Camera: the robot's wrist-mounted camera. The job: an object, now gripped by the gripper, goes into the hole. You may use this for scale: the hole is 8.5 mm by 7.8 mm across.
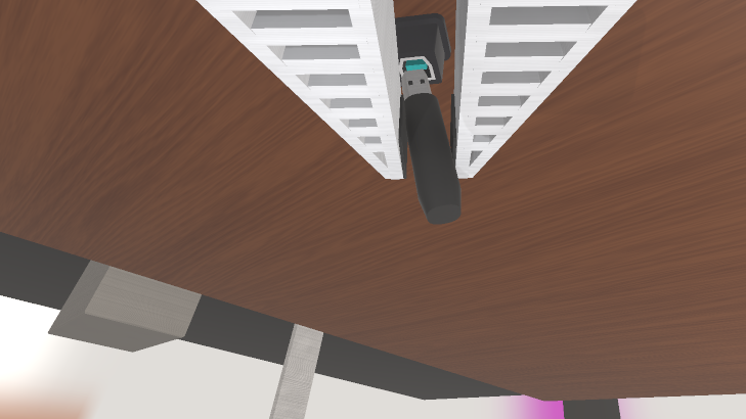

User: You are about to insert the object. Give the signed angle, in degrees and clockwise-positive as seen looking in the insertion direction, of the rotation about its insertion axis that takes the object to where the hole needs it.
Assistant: -10.7°

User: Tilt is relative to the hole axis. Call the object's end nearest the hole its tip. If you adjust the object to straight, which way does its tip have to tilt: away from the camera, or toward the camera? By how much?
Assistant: Toward the camera, 4.4 degrees

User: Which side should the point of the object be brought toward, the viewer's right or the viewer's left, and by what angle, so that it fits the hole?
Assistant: The viewer's right, 14.2°

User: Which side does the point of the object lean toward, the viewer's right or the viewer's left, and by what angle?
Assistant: The viewer's left, 14.2°
